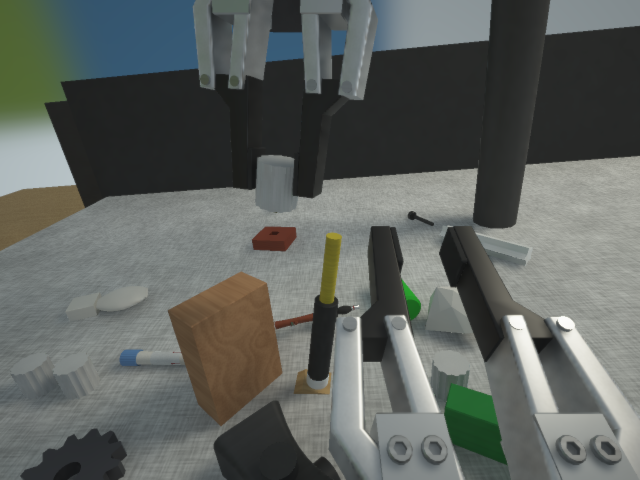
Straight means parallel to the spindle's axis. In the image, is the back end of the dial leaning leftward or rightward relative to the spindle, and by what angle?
Rightward, 3°
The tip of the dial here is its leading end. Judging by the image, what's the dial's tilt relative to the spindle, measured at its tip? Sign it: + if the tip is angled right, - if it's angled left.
-3°
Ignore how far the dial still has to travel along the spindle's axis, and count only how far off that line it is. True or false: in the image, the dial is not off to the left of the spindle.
False
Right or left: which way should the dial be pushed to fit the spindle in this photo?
It should be pushed to the right.
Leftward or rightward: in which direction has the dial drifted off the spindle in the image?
Leftward
